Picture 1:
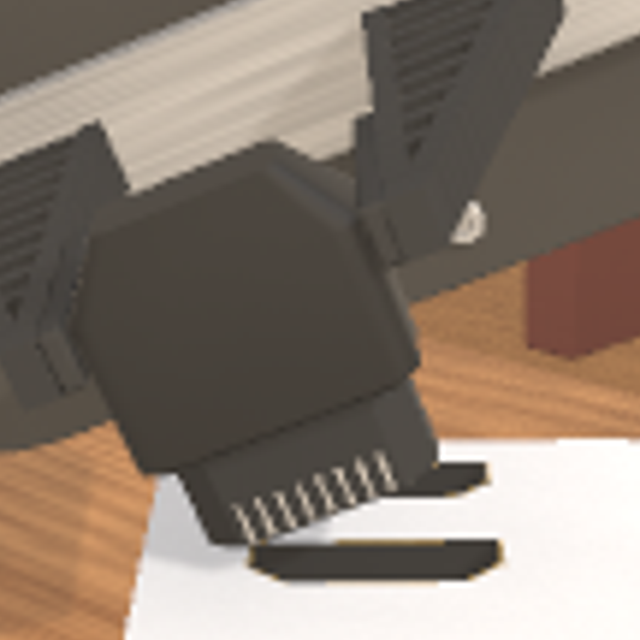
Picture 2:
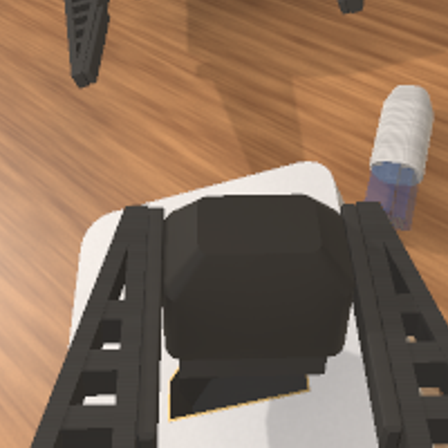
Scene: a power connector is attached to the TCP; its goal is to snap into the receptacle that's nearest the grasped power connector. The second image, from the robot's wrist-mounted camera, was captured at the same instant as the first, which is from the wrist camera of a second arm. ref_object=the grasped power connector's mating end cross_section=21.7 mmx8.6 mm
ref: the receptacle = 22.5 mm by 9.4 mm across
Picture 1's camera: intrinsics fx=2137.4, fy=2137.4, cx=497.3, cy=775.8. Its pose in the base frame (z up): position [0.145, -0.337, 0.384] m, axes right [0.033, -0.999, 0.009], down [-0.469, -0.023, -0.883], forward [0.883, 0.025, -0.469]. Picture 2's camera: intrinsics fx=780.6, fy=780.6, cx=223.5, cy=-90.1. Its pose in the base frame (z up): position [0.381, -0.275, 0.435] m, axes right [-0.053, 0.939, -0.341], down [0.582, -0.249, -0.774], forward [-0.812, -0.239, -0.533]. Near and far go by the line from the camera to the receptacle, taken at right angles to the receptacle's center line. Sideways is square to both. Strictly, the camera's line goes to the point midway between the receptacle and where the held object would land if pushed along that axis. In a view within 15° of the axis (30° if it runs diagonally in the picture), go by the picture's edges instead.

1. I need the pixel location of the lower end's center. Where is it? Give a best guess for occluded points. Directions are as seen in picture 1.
(325, 500)
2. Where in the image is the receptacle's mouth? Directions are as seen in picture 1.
(376, 561)
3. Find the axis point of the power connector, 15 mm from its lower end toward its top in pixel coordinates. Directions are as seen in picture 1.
(256, 348)
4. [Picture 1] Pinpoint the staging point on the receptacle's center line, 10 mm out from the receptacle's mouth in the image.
(374, 455)
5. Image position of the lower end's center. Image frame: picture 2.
(250, 348)
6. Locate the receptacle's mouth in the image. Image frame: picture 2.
(236, 372)
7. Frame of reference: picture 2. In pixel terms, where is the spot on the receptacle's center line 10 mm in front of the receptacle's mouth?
(214, 342)
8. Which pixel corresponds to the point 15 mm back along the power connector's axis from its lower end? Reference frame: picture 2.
(254, 289)
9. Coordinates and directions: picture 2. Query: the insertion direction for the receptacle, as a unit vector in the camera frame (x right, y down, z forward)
[0.34, 0.77, 0.53]
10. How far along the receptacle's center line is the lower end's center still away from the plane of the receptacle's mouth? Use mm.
6 mm
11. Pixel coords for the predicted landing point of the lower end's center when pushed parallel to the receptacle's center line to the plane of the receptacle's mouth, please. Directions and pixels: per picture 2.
(262, 366)
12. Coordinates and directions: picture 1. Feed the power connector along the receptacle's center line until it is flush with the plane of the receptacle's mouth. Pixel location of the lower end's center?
(327, 562)
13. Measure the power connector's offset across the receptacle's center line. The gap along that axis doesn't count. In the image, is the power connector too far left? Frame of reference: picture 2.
No
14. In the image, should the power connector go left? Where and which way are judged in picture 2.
Yes
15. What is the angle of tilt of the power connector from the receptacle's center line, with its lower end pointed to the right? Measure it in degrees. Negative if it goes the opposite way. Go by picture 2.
-19
